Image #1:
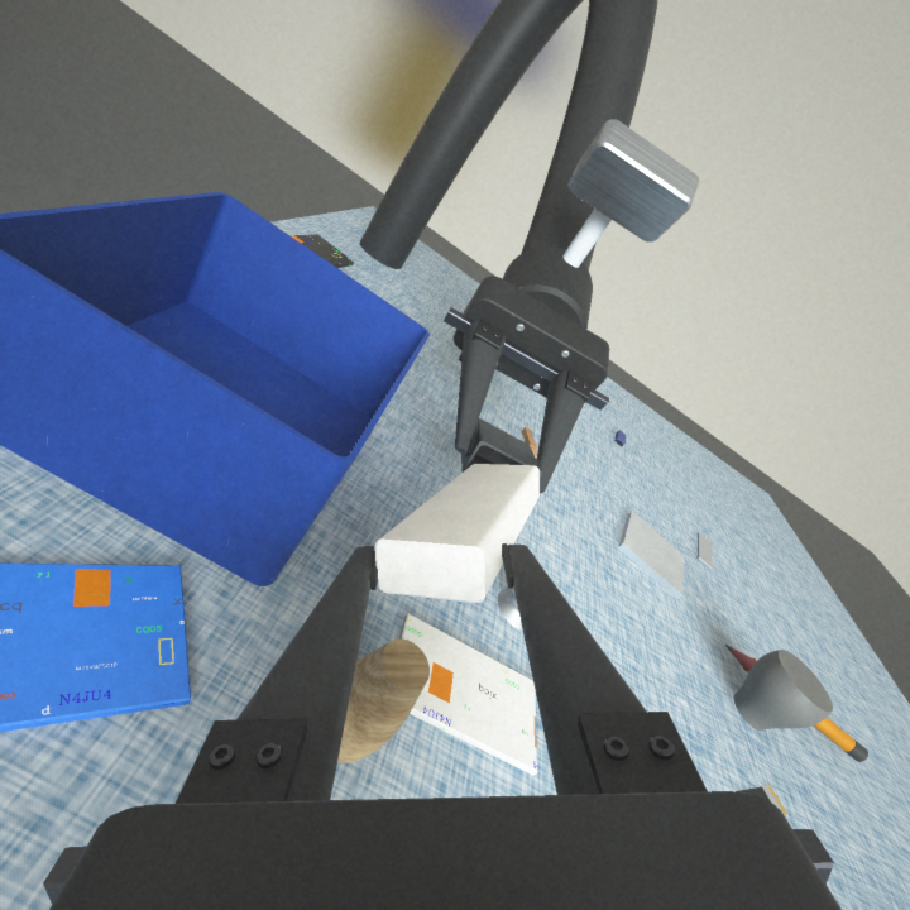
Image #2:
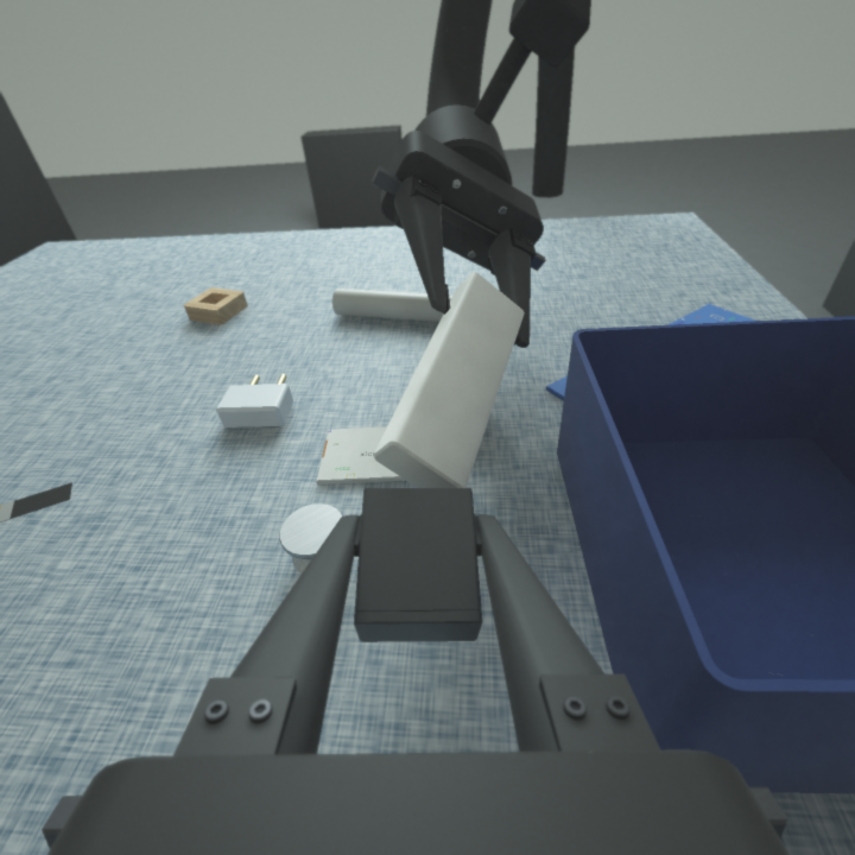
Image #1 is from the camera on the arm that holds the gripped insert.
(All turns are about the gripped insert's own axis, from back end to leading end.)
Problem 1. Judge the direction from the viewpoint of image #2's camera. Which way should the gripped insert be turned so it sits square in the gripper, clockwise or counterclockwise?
counterclockwise
